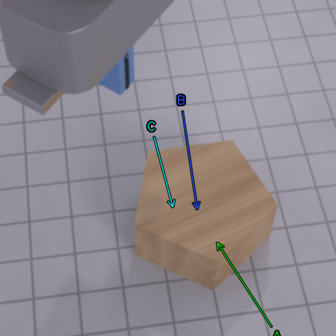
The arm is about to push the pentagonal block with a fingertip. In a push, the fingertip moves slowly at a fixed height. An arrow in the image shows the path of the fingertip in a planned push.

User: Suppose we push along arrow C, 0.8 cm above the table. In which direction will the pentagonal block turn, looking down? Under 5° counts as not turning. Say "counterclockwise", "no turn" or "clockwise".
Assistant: counterclockwise
